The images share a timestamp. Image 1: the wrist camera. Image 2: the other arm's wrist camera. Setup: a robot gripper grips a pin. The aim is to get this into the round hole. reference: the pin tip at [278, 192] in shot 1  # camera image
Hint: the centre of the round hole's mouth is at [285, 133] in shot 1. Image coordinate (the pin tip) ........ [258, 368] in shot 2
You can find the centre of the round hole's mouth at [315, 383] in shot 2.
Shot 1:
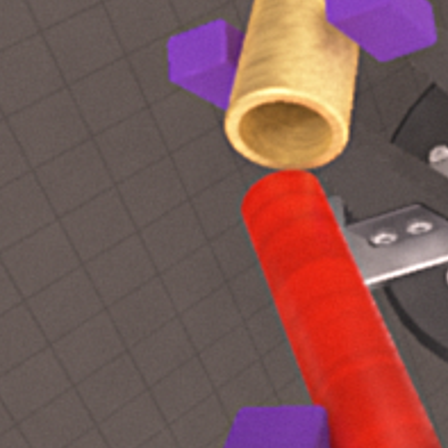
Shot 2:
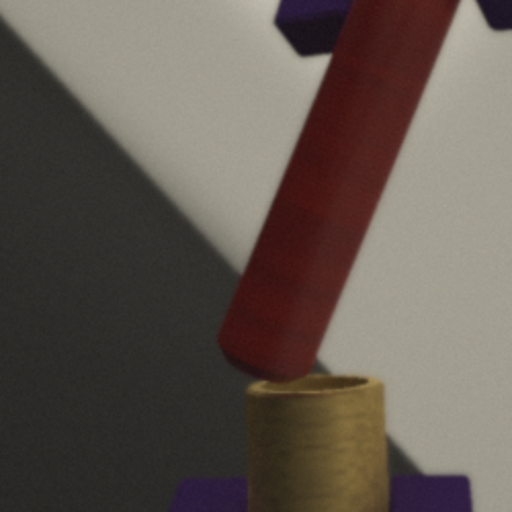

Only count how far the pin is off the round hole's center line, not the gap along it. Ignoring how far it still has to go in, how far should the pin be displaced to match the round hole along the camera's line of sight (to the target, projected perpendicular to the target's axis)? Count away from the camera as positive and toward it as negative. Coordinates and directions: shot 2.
+6.5 mm
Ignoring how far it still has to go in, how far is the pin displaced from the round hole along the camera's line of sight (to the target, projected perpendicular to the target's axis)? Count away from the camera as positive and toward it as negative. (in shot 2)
-6.5 mm
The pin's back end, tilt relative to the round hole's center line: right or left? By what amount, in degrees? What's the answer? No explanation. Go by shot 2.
23° right
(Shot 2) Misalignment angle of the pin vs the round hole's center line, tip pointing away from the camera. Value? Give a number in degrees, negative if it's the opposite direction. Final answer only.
10
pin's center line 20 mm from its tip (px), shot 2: [328, 196]
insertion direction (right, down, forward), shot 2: [0.04, 0.99, -0.11]
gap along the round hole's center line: 2.8 mm
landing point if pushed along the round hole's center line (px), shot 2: [258, 394]
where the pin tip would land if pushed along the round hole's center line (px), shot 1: [281, 176]
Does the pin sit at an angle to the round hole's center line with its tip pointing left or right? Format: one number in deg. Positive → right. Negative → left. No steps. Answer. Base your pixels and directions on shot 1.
-23
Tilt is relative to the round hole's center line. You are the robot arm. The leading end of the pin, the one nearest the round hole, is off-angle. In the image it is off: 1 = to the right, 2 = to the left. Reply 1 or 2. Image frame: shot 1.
2
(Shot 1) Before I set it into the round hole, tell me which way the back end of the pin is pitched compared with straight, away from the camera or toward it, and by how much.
Toward the camera by 11°
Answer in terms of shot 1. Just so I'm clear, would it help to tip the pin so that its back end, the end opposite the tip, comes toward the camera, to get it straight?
No
